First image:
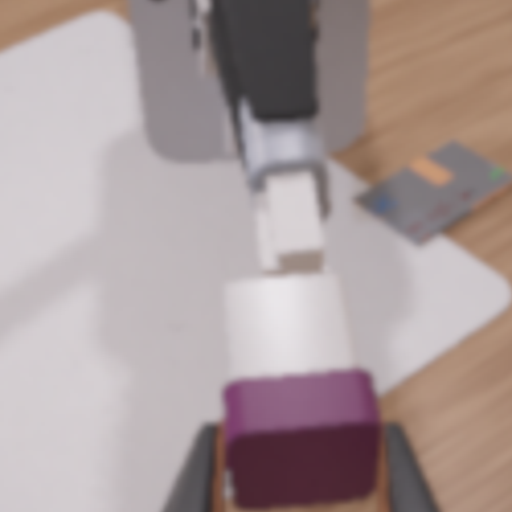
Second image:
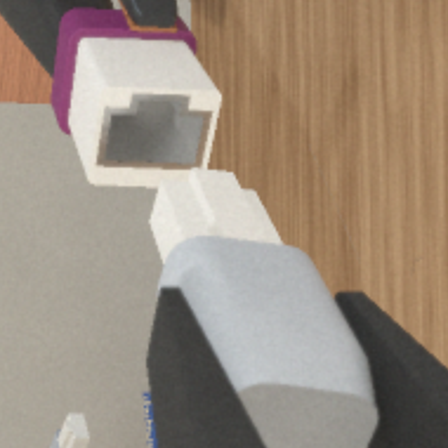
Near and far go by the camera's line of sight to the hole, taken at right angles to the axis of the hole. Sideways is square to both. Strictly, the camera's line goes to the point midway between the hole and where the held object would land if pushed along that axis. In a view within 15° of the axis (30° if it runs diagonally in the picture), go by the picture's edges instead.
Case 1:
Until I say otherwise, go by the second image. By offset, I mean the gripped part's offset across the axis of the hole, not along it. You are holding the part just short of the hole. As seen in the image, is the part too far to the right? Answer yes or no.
Yes

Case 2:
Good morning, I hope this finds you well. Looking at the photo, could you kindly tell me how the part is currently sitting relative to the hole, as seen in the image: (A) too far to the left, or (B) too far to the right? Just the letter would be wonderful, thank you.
B

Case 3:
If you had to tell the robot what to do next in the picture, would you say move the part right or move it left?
I'd say move it left.

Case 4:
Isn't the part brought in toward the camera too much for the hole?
No

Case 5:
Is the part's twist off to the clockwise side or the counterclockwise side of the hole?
clockwise

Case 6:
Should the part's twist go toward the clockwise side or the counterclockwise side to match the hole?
counterclockwise

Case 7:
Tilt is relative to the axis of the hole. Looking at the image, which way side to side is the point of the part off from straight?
Right

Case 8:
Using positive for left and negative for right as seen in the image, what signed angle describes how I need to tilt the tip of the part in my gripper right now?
3°
